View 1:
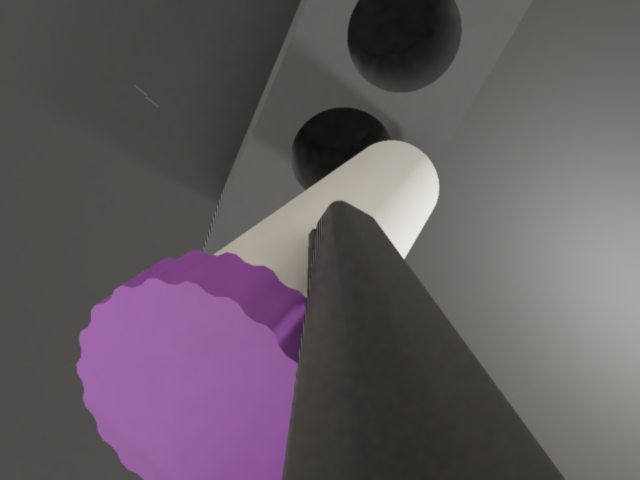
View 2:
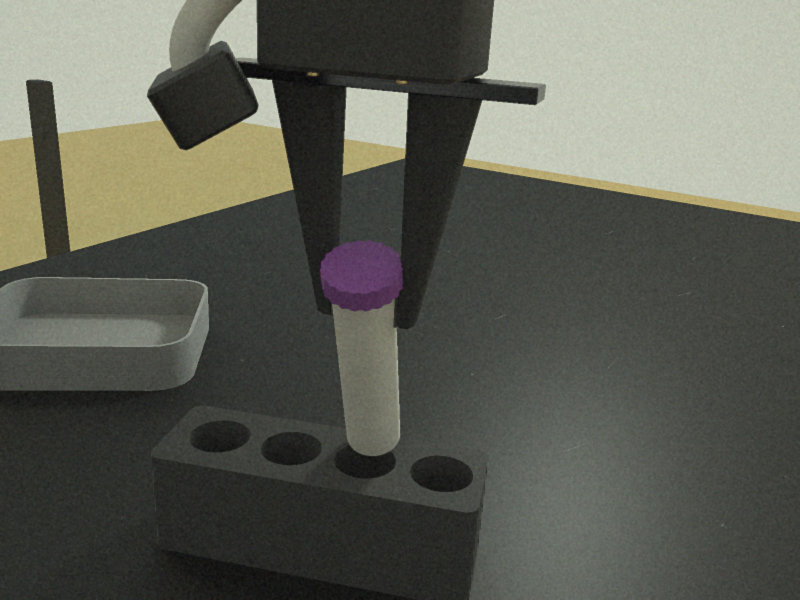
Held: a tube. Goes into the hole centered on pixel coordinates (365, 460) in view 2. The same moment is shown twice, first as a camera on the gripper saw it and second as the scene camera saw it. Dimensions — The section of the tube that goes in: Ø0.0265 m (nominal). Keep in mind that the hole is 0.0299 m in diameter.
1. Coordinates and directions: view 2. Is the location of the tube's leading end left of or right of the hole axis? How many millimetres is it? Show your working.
Tip at (373, 435), hole at (365, 460)
Gap along the axis ≈ 4.6 mm
Pushed straight in, it lands at (373, 443)
Its miss has a component of 7.3 px right
Scale that way ≈ 2.04 px/mm
Offset = 7.3 / 2.04 = 3.6 mm
Answer: right, 3.6 mm
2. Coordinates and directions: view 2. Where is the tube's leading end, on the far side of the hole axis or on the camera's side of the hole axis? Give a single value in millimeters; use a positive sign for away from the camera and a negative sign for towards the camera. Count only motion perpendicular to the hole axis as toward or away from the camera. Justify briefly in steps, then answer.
View 2: tip at (373, 435), hole at (365, 460)
View 1: tip at (393, 185), hole at (342, 157)
Let g be the gap along the axis, d the offset away from view 2's camera, and s the offset to the right in view 2
s ≈ 3.6 mm
In view 2 it looks 12.4 mm out along the axis: 0.84 g + 0.55 d = 12.4
In view 1 it looks 13.7 mm across the axis (right is positive): 0.95 d - 0.32 s = 13.7
Solving: g = 4.5 mm, d = 15.6 mm
Answer: 15.6
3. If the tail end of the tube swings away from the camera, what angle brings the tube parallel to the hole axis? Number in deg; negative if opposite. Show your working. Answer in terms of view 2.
If it were straight, the tube would be seen about 58° from end-on
It's seen about 37° from end-on
Its tail end leans 58 - 37 = 21° towards the camera, so its tip points away from the camera
Answer: 21
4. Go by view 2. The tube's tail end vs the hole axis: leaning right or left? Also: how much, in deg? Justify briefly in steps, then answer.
Tip at (373, 435)
50 mm back along its center line: (368, 367)
If it were straight, that would be at (378, 343)
The difference has a component of 8.3 px left
At about 2.16 px/mm, that's 8.3 / 2.16 = 3.8 mm
Its tail end leans asin(3.8 / 50) = 4° that way, so its tip points right
Answer: left, 4°
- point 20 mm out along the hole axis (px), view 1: (345, 186)
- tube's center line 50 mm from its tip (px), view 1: (340, 242)
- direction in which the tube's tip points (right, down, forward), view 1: [0.33, -0.32, 0.89]
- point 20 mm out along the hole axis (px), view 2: (366, 424)
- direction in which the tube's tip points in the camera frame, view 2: [0.02, 0.73, 0.68]
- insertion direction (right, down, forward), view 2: [-0.06, 0.93, 0.37]
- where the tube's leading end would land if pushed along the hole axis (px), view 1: (391, 179)
